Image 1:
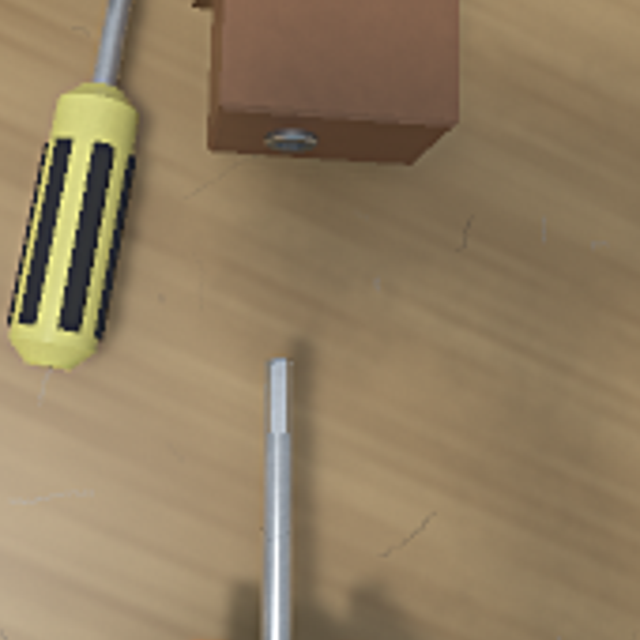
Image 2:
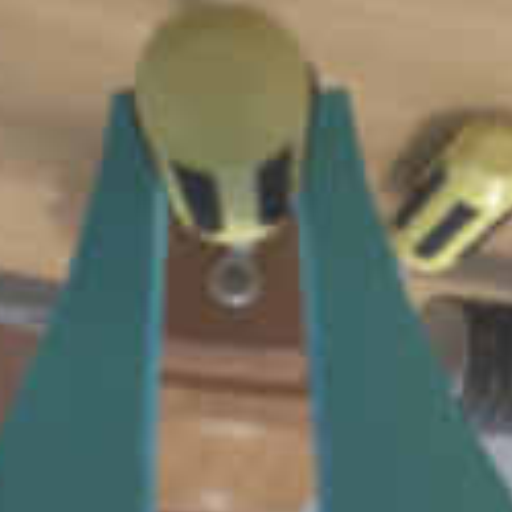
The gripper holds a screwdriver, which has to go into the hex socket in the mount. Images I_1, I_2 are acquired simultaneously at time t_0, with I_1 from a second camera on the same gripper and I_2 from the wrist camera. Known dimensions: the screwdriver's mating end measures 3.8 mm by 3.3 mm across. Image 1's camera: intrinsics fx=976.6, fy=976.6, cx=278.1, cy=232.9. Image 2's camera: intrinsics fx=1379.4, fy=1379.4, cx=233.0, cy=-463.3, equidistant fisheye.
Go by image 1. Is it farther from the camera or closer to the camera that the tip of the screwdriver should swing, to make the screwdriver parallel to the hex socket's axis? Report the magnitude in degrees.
closer, 6 degrees
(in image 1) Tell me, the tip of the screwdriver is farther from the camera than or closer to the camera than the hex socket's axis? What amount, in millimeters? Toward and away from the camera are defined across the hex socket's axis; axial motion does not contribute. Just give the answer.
closer, 2.4 mm
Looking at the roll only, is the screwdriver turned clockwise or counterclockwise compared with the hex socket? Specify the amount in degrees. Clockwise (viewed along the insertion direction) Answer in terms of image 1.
Hard to tell from this view: probably between 5 degrees clockwise and 34 degrees counterclockwise. I'd look again from closer, or from another side.
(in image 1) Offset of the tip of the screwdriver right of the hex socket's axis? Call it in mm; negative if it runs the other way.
-1.0
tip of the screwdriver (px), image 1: [278, 360]
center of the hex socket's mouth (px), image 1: [291, 145]
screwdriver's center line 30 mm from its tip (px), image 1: [276, 595]
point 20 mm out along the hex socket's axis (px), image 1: [288, 282]
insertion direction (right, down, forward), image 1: [0.03, -0.98, 0.19]
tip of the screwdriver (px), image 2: [241, 242]
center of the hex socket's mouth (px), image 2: [235, 278]
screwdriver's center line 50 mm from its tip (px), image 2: [231, 164]
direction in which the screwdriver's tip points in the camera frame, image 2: [0.02, 0.61, 0.79]
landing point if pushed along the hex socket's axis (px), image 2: [243, 293]
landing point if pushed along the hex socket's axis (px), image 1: [284, 140]
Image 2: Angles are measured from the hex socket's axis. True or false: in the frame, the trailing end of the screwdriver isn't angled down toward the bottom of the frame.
False
